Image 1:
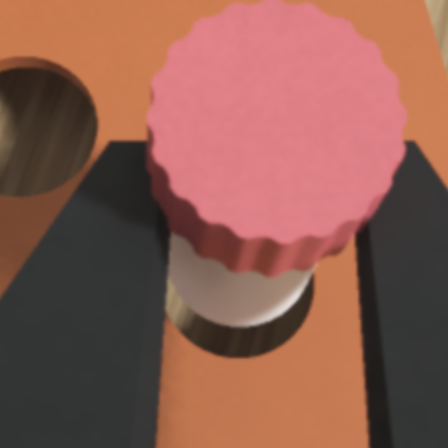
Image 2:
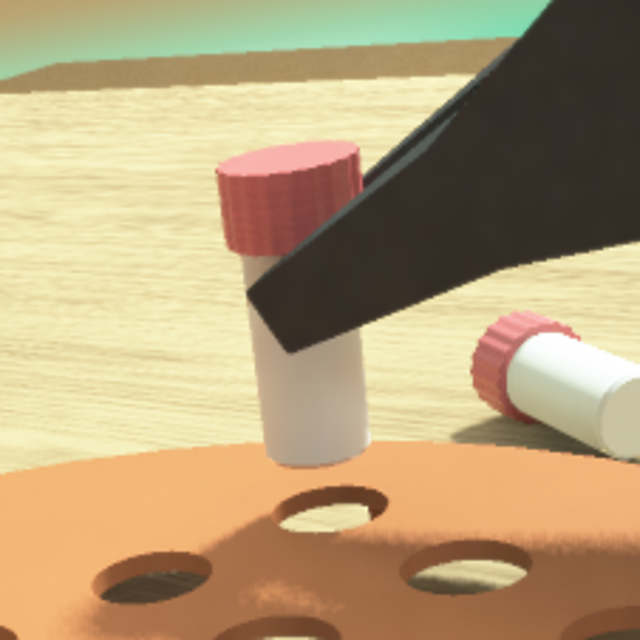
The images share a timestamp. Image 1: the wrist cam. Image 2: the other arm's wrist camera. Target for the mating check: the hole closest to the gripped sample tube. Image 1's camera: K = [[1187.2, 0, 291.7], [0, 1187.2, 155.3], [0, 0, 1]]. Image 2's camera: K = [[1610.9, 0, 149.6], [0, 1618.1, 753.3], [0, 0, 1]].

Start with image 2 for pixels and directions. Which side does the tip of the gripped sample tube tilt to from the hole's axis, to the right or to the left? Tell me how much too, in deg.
0 degrees

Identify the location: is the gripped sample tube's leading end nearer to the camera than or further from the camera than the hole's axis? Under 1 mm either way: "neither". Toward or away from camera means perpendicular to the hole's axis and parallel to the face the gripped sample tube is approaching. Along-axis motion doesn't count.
neither

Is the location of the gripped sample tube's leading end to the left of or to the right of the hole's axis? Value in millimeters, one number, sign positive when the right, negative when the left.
-0.8
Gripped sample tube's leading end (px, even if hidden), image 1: (238, 256)
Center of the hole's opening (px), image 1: (238, 281)
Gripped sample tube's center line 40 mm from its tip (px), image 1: (272, 137)
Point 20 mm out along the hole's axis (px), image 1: (251, 238)
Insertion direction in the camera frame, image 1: [-0.11, 0.33, 0.94]
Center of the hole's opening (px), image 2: (329, 508)
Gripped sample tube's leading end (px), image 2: (318, 451)
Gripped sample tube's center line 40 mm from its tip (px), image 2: (290, 192)
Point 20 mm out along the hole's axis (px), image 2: (317, 389)
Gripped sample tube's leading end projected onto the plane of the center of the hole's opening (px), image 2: (324, 510)
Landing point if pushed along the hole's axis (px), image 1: (232, 276)
